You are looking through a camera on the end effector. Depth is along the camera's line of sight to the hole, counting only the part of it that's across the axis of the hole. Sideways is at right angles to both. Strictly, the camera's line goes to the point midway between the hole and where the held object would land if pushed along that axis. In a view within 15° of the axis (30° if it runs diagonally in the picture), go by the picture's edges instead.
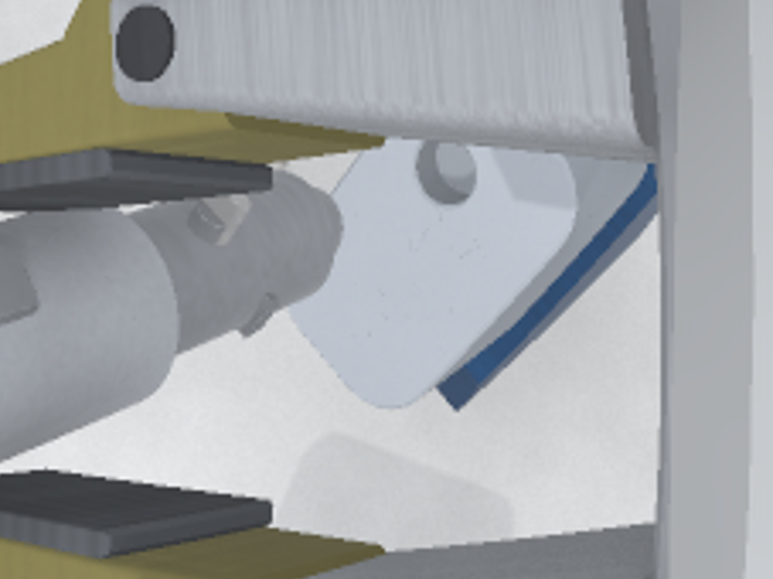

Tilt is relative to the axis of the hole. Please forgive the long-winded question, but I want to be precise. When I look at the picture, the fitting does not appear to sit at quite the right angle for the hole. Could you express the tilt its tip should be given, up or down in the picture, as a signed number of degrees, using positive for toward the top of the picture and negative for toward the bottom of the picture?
+3°
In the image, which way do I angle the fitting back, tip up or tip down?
Tip up
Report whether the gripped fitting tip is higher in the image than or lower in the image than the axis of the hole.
Higher
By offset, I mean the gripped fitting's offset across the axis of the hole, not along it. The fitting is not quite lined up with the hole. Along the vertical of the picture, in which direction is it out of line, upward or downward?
Upward
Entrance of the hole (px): [443, 171]
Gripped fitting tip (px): [313, 223]
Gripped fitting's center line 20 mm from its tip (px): [198, 267]
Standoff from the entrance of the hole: 0.0290 m
